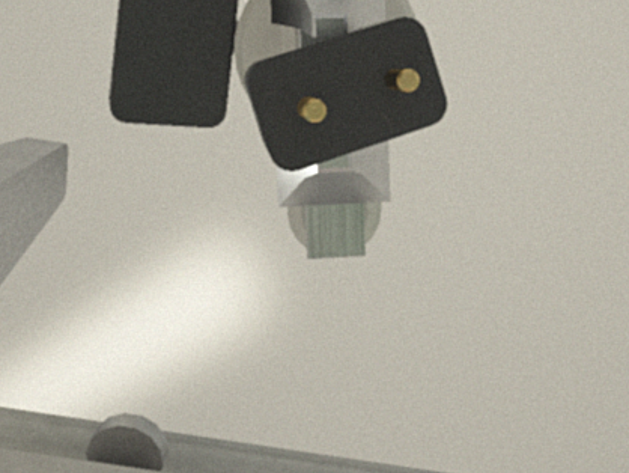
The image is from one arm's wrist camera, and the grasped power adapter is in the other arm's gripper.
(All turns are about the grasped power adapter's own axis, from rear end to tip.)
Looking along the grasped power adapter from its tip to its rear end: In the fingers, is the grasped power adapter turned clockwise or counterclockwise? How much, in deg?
Counterclockwise, 14.6 deg

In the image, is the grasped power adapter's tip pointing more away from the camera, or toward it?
Toward
